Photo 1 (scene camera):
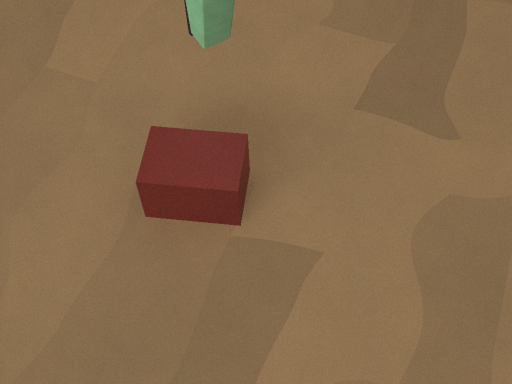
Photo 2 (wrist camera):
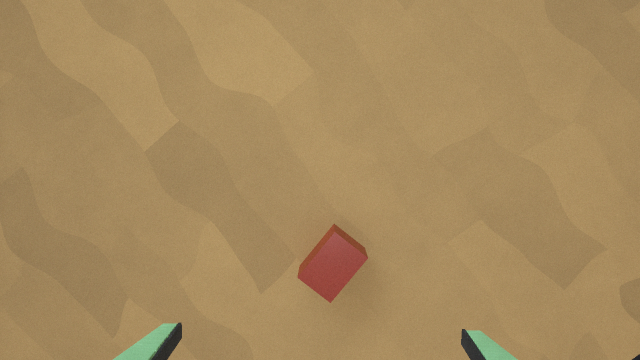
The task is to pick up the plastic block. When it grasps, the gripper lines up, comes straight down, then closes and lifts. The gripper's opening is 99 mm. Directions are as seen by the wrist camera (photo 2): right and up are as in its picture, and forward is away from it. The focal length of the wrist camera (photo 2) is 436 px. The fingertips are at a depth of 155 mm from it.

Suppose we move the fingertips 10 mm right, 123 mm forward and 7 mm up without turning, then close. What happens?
It's held firmly, and lifts cleanly.

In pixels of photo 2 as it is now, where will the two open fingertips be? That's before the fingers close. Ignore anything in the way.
(259, 253) and (414, 256)

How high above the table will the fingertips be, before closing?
13 mm

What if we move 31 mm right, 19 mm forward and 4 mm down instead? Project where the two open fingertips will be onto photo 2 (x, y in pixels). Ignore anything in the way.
(275, 323) and (523, 328)
